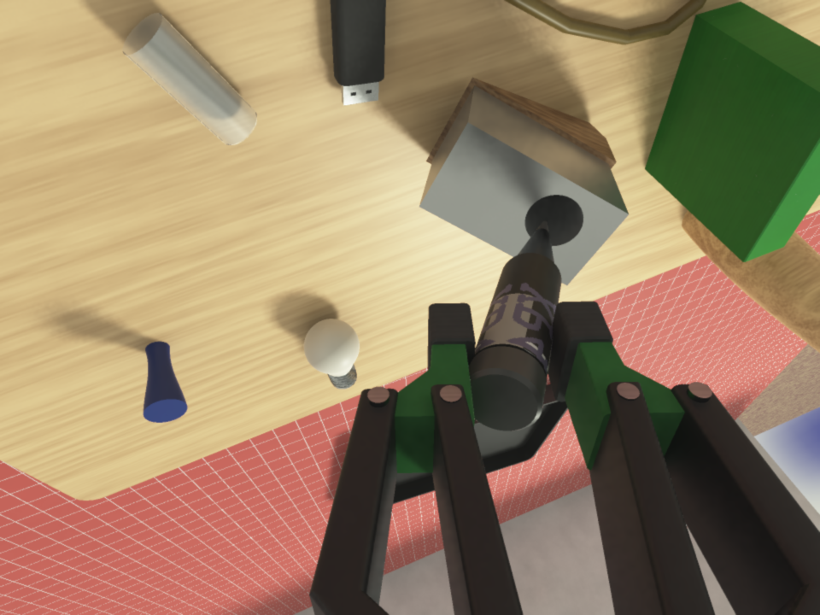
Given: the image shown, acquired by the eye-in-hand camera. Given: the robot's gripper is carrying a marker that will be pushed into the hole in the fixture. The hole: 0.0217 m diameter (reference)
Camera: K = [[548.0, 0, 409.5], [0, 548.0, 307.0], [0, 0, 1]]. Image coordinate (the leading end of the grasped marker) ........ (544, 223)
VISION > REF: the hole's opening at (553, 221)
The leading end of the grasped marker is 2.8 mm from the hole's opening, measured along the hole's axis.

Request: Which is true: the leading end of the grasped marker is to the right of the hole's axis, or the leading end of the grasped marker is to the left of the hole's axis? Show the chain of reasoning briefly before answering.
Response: Leading end at (544, 223), hole at (553, 221)
Gap along the axis ≈ 2.8 mm
Pushed straight in, it lands at (544, 219)
Its miss has a component of 9.4 px to the left
Scale that way ≈ 2.72 px/mm
Offset = 9.4 / 2.72 = 3.5 mm
So: left
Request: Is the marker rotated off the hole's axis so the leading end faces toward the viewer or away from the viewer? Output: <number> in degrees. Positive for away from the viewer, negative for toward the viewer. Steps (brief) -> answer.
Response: Leading end at (544, 223)
50 mm back along its center line: (528, 288)
If it were straight, that would be at (554, 298)
The difference has a component of 12.2 px toward the viewer
At about 2.71 px/mm, that's 12.2 / 2.71 = 4.5 mm
Its tail end leans asin(4.5 / 50) = 5° that way, so its leading end points away from the viewer
So: 5
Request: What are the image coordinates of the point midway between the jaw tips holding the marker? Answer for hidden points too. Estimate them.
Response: (508, 334)
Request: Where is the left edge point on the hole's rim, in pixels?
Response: (525, 226)
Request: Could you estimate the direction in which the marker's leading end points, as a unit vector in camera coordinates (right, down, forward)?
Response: [0.29, -0.52, 0.80]
